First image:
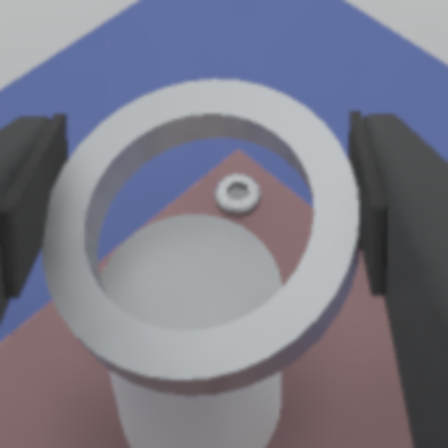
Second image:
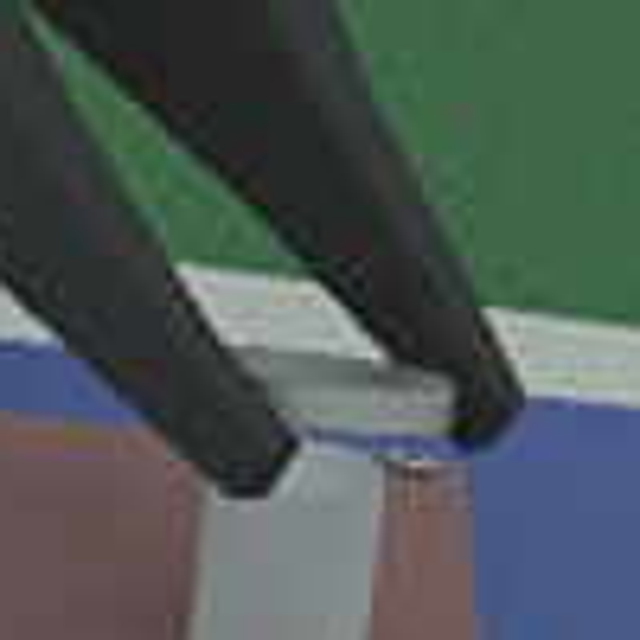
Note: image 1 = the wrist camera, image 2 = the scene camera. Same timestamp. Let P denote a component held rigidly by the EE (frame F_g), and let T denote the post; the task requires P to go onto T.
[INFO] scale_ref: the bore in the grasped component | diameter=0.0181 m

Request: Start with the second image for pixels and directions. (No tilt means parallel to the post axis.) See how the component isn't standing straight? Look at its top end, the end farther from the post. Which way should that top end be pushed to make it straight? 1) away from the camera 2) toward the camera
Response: 2

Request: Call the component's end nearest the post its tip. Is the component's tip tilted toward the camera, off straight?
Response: Yes.
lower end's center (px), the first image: [207, 236]
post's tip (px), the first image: [189, 293]
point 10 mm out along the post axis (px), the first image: [182, 225]
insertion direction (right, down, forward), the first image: [0.00, 0.74, 0.67]
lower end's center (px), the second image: [308, 413]
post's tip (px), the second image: [299, 466]
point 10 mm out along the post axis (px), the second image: [312, 358]
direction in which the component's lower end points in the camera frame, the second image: [-0.11, 0.98, 0.18]
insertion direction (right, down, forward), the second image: [-0.10, 0.93, 0.36]
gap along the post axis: 6 mm
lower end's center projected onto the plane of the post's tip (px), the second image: [300, 475]
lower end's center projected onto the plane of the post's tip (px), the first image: [210, 274]
